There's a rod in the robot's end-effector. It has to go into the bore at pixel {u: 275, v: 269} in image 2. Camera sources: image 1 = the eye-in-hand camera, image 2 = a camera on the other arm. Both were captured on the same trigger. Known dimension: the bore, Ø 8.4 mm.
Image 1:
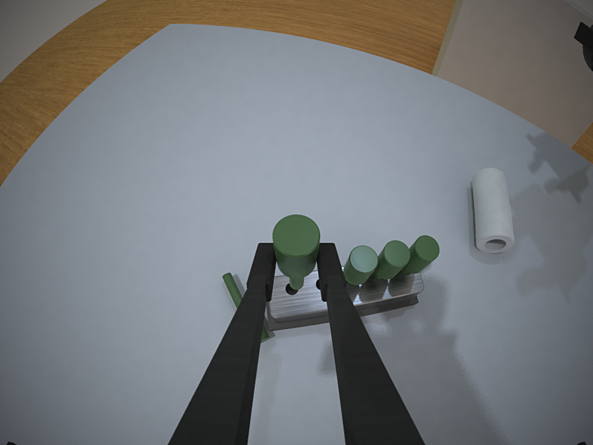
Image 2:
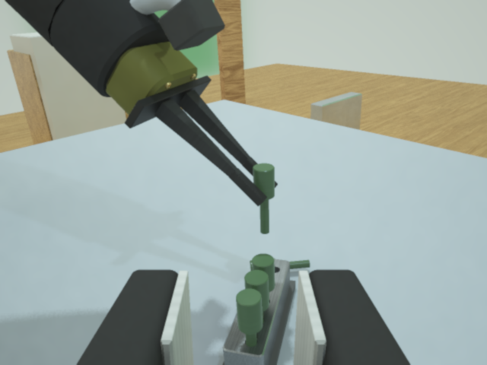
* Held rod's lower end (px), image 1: [296, 282]
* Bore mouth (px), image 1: [291, 288]
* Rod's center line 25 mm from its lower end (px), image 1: [296, 266]
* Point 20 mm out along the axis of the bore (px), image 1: [291, 279]
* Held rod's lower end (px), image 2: [264, 231]
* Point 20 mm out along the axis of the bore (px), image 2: [274, 249]
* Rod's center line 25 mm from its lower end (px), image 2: [264, 203]
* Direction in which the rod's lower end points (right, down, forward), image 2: [0.04, 0.91, 0.42]
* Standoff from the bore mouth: 37.3 mm
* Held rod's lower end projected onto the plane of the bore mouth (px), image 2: [266, 270]
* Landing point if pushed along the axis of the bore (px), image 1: [296, 299]
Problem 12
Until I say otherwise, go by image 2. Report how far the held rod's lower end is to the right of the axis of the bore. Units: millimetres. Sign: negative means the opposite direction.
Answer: -7.4
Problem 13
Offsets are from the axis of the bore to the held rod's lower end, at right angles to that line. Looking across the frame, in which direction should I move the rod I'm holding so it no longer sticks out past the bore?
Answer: To the right.
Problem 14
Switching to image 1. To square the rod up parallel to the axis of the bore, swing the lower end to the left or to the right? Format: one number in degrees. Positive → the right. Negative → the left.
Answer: 0
